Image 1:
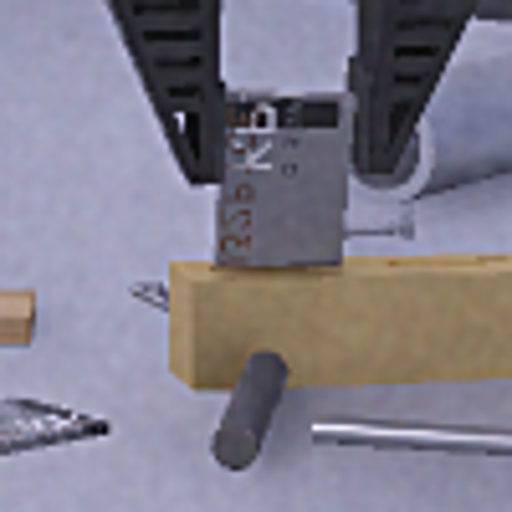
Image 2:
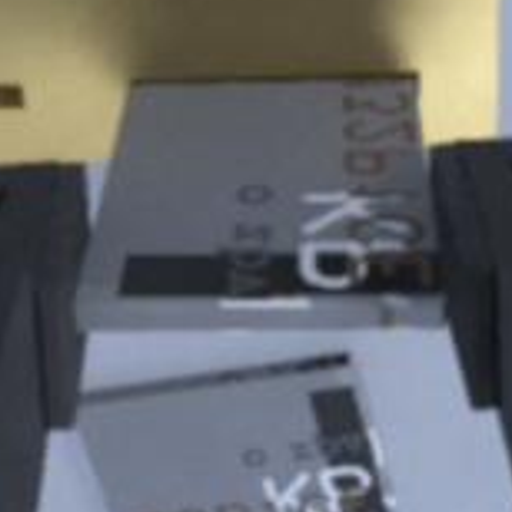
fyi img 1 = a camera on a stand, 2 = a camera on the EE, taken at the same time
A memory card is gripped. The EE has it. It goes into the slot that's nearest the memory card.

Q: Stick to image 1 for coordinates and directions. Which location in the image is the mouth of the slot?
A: [276, 266]

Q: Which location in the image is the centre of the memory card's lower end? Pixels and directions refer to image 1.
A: [277, 264]

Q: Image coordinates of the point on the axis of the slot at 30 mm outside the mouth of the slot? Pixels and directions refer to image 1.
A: [277, 99]

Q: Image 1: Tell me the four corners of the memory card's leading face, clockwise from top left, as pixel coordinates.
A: [212, 262], [339, 261], [342, 265], [215, 266]

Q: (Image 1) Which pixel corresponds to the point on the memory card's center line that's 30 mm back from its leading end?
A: [288, 103]

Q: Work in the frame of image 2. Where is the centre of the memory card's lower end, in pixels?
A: [271, 92]

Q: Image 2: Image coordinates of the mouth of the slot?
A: [274, 88]

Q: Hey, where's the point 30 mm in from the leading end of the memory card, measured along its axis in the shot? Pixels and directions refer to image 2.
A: [259, 300]

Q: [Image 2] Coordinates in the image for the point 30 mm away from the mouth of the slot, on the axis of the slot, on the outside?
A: [274, 355]

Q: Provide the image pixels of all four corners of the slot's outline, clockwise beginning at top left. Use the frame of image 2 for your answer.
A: [128, 80], [421, 71], [421, 96], [130, 105]

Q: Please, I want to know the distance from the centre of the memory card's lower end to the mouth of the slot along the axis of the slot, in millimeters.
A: 0.5 mm

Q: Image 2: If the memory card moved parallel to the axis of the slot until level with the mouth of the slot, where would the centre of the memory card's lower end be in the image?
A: [271, 89]

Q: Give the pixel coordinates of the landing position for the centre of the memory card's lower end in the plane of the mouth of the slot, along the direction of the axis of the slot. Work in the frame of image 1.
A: [277, 266]

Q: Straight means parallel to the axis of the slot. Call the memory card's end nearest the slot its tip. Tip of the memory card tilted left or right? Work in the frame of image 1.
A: Left

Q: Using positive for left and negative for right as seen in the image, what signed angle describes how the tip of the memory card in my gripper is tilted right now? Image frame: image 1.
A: 4°

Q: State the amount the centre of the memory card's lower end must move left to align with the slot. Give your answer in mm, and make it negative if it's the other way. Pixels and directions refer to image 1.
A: 0.2

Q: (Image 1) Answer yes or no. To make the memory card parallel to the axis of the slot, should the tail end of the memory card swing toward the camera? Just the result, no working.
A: no

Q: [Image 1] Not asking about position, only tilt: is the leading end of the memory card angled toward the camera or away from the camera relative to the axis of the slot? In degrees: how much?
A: away, 9 degrees

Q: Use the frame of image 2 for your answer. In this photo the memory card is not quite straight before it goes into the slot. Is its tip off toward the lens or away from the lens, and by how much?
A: Away from the lens, 9°
